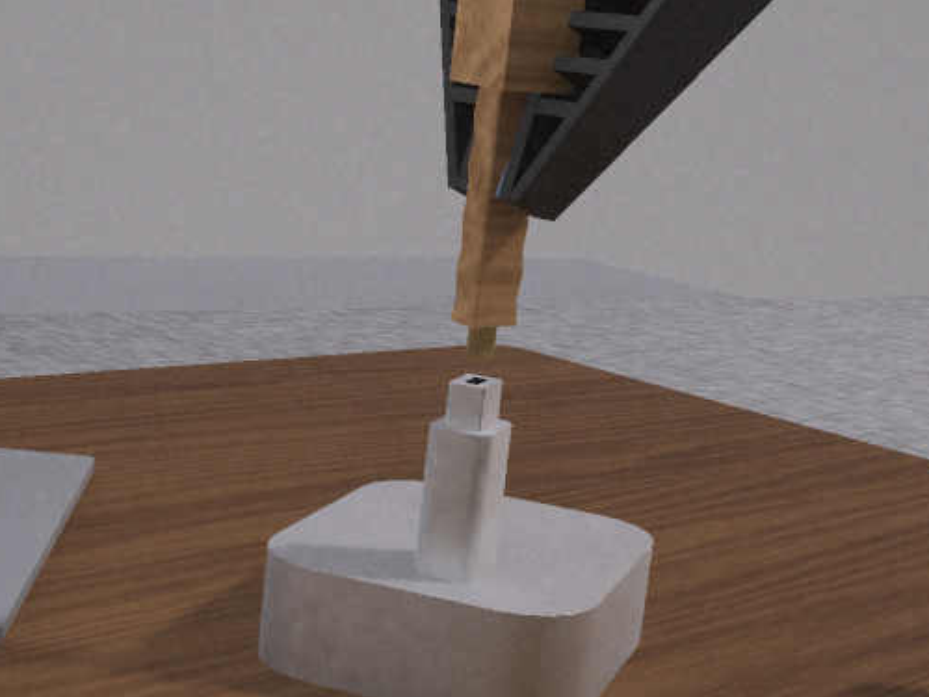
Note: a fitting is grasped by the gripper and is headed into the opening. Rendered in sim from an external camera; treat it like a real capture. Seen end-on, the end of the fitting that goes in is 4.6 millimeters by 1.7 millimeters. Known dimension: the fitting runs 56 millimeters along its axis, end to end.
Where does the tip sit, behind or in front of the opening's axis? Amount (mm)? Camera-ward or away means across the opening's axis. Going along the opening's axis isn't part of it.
0 mm
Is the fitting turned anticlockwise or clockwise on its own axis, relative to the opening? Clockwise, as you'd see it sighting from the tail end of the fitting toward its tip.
Clockwise
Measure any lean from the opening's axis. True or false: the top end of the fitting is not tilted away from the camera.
True
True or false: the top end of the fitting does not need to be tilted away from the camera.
False
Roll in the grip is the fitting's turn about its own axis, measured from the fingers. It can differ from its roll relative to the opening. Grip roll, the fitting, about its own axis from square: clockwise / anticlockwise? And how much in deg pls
Clockwise, 2°
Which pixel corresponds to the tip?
(479, 358)
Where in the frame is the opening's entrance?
(476, 380)
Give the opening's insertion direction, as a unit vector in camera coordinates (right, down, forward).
[-0.11, 0.98, 0.17]
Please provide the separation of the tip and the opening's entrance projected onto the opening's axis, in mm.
3 mm
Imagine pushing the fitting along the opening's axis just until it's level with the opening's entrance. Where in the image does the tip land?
(476, 380)
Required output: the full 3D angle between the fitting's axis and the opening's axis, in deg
2°
